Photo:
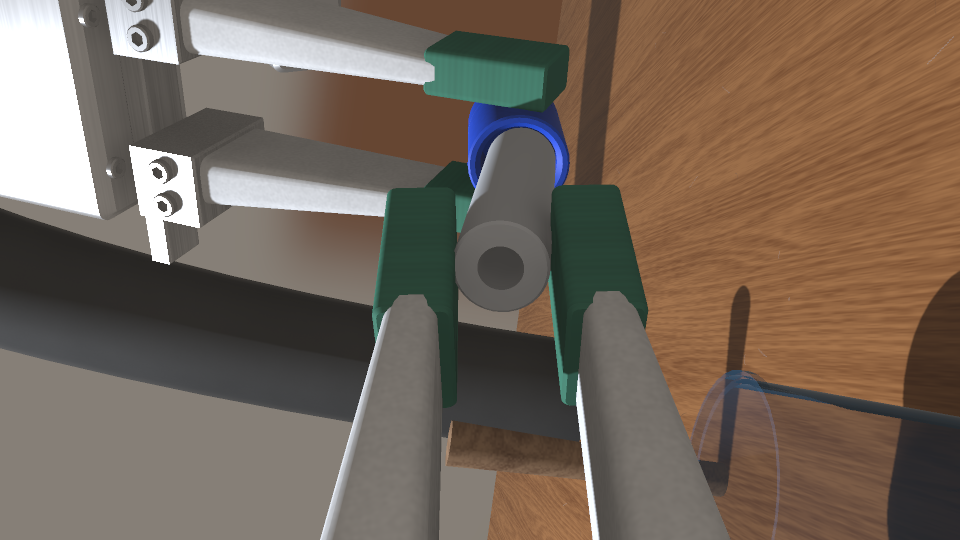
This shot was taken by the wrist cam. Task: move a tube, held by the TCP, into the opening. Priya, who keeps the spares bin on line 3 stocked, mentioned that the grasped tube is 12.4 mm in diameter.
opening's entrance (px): (518, 165)
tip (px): (521, 161)
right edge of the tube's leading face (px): (555, 157)
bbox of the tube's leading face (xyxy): [487, 127, 555, 194]
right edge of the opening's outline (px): (557, 159)
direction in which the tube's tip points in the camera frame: [0.09, -0.38, 0.92]
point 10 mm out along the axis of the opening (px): (521, 185)

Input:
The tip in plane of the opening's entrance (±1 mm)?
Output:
no
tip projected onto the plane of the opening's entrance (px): (519, 148)

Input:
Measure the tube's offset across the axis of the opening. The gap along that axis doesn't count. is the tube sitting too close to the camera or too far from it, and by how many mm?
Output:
too close to the camera, 3.3 mm

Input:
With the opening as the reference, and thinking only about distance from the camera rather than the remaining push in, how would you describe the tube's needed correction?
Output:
Further from the camera

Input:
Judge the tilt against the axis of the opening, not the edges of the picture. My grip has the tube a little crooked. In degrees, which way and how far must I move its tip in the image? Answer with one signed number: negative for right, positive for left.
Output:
5°

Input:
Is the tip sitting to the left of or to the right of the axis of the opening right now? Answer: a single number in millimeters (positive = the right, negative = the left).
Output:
0.5

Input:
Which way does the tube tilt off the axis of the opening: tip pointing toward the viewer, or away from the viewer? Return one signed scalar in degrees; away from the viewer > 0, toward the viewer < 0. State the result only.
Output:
7

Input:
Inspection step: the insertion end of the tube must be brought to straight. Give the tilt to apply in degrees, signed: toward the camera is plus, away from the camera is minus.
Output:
7°
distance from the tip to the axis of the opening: 3.3 mm
